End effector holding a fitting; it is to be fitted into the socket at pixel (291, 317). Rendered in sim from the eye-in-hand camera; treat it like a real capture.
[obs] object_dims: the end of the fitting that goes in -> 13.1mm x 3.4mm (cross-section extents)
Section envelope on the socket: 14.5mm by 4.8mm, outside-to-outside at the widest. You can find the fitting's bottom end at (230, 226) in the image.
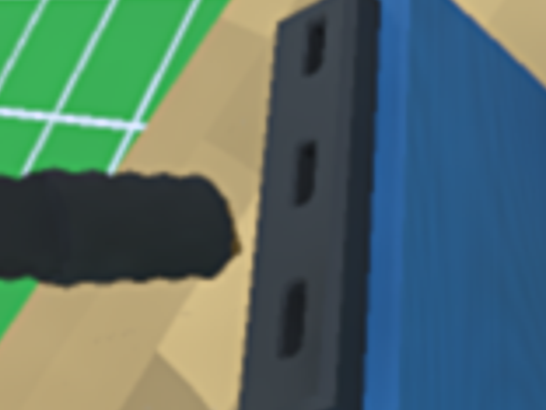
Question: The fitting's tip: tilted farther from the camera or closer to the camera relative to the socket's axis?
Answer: farther

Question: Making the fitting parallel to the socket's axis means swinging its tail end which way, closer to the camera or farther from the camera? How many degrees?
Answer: farther, 17 degrees

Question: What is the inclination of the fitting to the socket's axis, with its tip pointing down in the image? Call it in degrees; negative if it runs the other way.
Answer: -21

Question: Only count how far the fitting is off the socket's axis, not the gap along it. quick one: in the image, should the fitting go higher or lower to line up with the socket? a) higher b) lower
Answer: b

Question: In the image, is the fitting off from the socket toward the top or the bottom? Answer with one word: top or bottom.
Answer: top
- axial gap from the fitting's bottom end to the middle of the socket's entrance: 13 mm
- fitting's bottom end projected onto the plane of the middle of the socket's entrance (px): (280, 256)
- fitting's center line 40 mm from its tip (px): (38, 227)

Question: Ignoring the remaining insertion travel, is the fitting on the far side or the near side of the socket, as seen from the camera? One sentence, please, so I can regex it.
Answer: It is on the far side.
